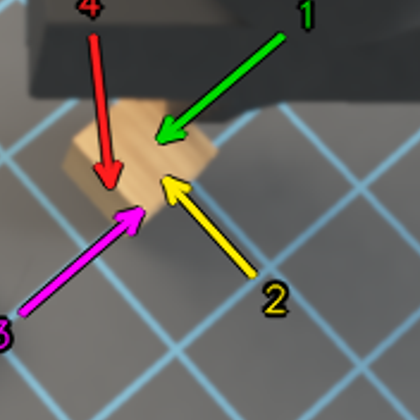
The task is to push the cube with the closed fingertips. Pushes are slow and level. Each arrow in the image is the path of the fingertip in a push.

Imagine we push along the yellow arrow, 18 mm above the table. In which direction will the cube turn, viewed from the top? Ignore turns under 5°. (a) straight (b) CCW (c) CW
a
